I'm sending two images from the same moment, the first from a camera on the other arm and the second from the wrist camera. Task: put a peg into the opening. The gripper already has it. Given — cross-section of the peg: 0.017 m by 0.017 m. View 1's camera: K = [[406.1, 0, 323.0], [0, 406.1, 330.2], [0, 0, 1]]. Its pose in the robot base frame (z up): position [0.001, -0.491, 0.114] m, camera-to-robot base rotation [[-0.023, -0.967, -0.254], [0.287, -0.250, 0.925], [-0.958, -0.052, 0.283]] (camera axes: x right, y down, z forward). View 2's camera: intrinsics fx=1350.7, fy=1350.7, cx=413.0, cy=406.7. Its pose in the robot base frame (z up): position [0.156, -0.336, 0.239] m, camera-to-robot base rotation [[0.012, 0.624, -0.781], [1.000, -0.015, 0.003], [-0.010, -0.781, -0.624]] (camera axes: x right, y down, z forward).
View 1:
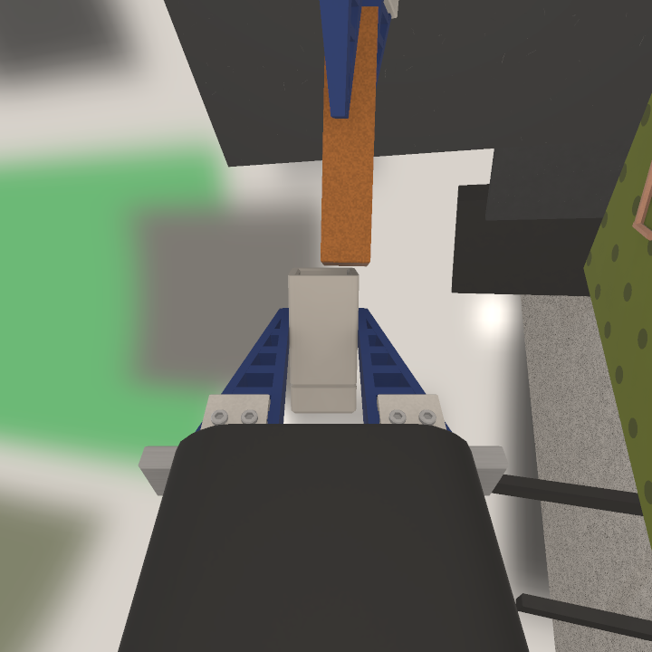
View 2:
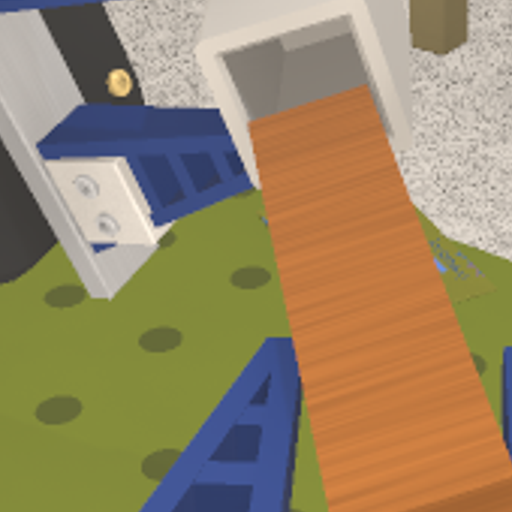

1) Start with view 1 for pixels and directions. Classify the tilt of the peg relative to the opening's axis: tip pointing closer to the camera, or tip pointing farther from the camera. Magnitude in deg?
10° closer

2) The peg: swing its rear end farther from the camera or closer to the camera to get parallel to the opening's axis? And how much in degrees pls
10° closer

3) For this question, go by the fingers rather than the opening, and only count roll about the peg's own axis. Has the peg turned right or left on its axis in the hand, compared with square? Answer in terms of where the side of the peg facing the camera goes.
Right

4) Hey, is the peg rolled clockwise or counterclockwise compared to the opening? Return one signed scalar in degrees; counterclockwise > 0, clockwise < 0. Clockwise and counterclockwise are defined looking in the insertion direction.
-3
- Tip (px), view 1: (345, 264)
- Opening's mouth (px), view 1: (323, 271)
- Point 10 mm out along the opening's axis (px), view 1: (323, 243)
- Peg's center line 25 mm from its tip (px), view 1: (347, 193)
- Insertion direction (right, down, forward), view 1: [0.00, 0.97, 0.26]
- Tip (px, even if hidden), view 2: (324, 155)
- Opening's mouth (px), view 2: (306, 97)
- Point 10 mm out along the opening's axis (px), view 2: (302, 133)
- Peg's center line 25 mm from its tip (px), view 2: (351, 247)
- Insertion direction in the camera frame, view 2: [-0.01, -0.64, 0.77]
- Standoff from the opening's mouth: 2.5 mm
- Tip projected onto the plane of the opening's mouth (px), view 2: (325, 146)
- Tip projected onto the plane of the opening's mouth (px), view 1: (345, 271)

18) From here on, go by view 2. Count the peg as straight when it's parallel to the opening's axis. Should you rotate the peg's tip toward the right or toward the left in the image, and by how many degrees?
Toward the right, 10°
